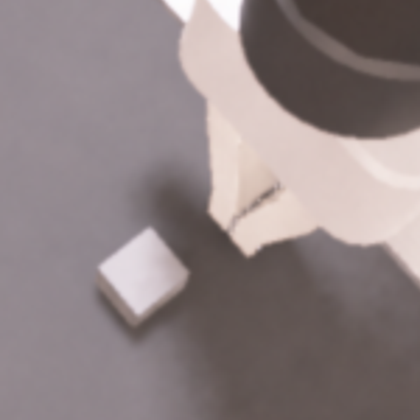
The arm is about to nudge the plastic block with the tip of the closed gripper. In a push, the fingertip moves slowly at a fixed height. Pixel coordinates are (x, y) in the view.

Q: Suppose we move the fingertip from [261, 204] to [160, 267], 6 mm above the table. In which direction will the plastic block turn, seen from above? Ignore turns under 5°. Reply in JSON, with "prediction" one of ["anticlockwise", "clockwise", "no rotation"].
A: {"prediction": "no rotation"}
